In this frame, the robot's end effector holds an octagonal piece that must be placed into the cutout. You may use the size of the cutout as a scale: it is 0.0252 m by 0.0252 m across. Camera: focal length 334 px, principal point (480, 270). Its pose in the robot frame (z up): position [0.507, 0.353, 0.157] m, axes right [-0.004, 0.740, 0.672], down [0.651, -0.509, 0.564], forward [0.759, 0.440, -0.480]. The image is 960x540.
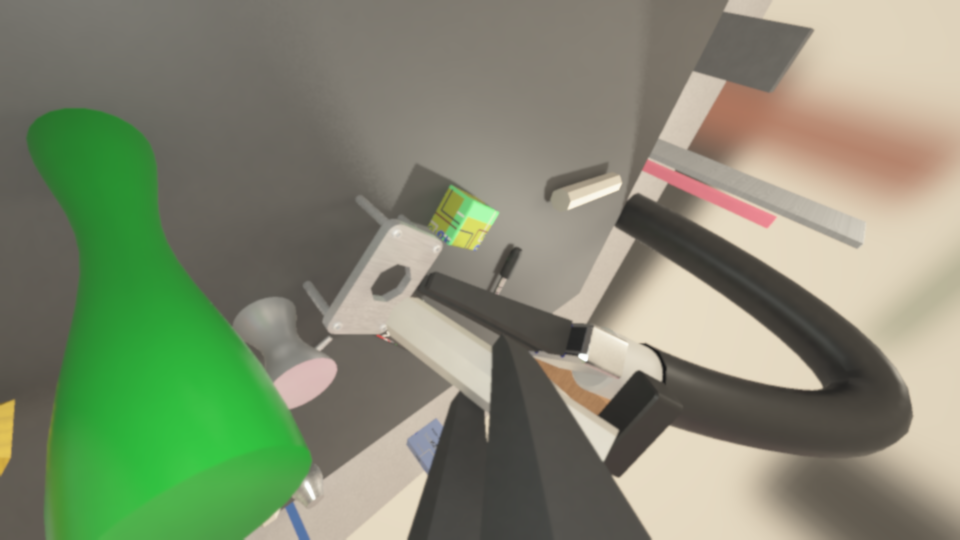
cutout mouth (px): (392, 283)
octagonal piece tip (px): (404, 316)
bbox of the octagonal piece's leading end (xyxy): [386, 297, 420, 335]
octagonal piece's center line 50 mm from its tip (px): (476, 368)
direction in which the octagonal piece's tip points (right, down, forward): [-0.77, -0.41, 0.49]
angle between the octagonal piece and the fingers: 56.3°
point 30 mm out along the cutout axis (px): (423, 317)
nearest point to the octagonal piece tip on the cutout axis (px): (414, 307)
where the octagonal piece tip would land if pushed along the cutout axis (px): (382, 291)
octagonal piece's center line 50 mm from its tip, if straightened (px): (466, 385)

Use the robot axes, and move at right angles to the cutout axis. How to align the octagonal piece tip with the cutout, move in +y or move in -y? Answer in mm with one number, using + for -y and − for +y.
-6.9

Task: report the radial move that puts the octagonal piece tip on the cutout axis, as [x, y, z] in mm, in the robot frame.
[-1.2, 6.9, 0.0]

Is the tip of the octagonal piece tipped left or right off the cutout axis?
left

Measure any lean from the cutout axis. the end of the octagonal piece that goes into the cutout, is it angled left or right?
left

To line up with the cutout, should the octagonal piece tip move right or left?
right

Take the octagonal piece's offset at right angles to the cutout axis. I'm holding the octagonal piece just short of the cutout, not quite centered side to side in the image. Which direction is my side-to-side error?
Leftward.

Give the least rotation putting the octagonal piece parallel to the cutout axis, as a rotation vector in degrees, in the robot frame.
[8, 7, 0]

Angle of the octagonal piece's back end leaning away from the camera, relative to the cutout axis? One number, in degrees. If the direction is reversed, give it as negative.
-4.2

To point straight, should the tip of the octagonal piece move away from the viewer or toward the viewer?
toward
